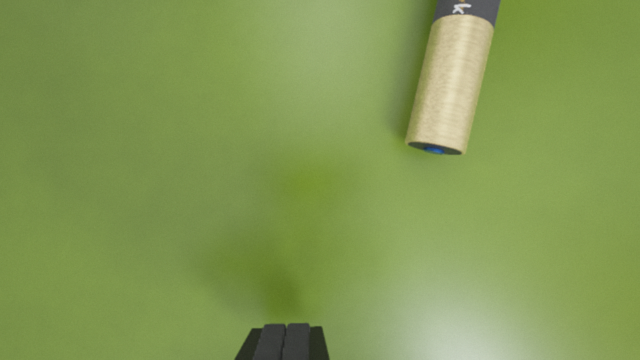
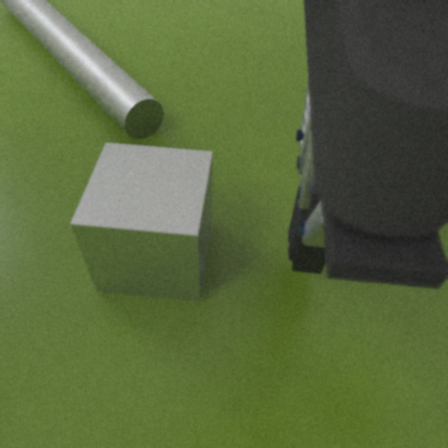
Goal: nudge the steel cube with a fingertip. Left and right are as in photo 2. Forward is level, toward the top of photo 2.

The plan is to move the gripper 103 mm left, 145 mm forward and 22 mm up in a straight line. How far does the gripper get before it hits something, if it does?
All the way
